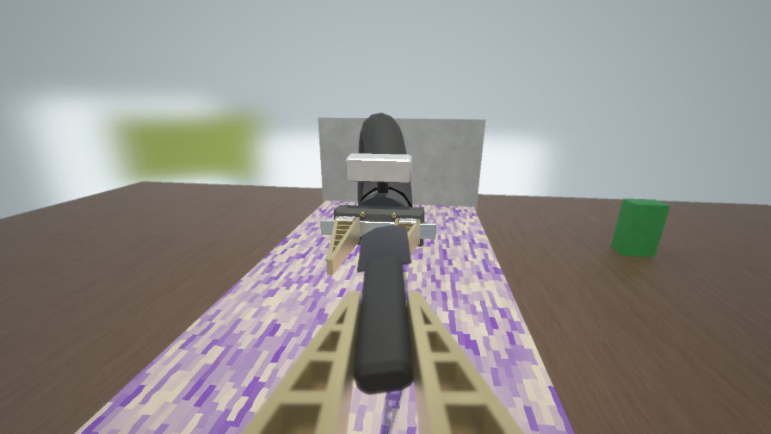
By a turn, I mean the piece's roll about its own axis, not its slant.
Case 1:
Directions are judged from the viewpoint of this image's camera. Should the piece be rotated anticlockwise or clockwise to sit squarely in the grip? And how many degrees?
clockwise, 12°

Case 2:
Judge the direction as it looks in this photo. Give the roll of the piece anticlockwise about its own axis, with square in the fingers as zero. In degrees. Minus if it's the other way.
12

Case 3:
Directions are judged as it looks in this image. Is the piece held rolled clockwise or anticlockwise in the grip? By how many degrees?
anticlockwise, 12°
